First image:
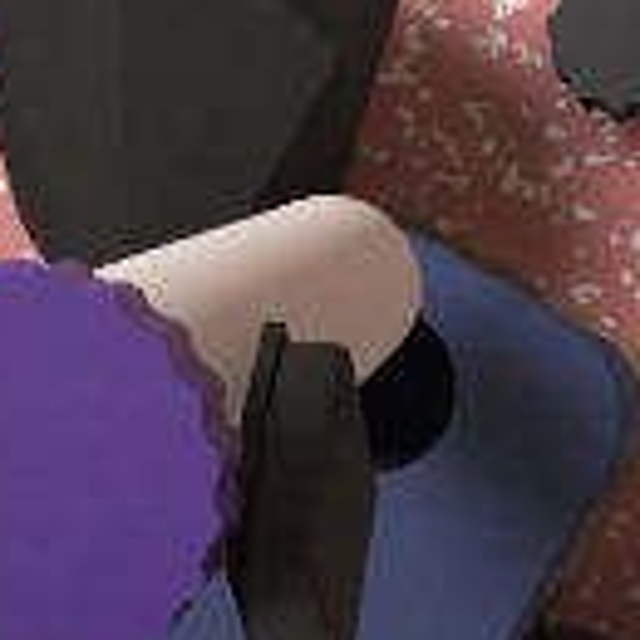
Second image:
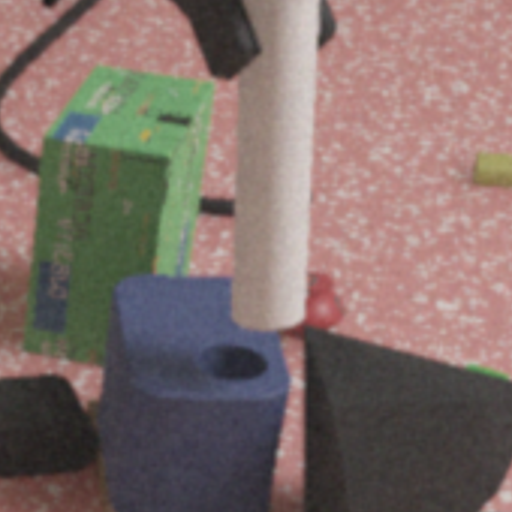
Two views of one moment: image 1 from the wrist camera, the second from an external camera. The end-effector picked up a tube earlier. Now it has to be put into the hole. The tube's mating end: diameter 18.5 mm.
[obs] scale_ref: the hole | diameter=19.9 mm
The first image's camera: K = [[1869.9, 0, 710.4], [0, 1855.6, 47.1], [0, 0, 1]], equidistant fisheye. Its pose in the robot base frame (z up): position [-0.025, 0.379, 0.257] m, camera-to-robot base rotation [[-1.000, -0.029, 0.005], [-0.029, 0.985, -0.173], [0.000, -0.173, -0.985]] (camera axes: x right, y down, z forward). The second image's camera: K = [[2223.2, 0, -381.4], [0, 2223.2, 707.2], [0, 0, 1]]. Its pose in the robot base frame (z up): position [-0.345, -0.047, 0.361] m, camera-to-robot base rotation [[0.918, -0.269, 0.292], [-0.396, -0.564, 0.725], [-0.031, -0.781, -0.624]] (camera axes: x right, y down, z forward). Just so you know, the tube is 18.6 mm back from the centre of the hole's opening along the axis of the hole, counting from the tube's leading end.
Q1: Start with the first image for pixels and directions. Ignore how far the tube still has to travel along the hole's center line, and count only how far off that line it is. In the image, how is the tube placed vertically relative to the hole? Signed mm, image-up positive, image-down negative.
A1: +10.8 mm

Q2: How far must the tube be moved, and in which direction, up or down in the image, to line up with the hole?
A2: 10.8 mm down

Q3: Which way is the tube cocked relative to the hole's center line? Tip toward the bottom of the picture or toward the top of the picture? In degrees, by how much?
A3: Up, 9°

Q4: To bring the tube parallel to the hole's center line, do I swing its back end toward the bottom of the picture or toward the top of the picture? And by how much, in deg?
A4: Up, 9°
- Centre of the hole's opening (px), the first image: (369, 386)
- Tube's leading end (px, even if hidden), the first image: (333, 284)
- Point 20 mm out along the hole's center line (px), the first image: (333, 388)
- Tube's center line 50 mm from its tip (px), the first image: (216, 356)
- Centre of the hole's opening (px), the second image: (231, 362)
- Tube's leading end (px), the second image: (267, 318)
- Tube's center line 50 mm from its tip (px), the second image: (274, 133)
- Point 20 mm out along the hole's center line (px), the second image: (241, 297)
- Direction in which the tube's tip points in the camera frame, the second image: [0.11, 0.85, 0.51]
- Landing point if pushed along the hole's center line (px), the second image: (257, 379)
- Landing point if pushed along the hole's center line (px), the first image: (366, 292)
